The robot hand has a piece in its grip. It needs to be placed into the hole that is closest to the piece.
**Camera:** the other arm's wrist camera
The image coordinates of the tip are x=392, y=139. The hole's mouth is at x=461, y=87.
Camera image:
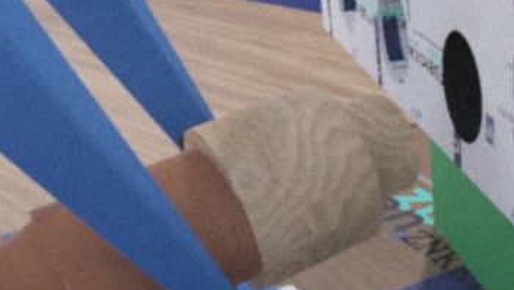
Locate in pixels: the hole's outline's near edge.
x=480, y=82

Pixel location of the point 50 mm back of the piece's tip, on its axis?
x=165, y=236

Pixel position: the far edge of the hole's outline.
x=443, y=91

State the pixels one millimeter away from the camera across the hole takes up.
1.6

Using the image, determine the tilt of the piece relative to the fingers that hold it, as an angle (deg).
73 degrees

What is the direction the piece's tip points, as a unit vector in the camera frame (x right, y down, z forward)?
[0.79, -0.37, 0.49]

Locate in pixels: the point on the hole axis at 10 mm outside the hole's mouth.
x=415, y=94

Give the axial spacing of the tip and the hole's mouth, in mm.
13.7 mm

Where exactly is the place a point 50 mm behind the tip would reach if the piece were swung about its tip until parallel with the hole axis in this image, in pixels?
x=145, y=179

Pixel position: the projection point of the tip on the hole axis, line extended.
x=397, y=96

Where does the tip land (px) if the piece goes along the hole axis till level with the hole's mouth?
x=452, y=129

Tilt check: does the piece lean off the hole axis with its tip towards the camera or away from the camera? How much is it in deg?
Away, 11 degrees

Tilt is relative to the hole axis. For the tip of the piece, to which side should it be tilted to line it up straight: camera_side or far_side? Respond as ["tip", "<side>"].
["tip", "camera_side"]

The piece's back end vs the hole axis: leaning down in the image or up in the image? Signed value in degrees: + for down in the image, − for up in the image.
12

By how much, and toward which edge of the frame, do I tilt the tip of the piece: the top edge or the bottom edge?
12° toward the bottom edge

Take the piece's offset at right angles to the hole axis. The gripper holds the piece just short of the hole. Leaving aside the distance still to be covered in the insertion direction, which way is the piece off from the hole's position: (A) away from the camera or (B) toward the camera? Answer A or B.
A

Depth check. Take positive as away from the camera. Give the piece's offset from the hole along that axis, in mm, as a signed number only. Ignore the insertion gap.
+10.2
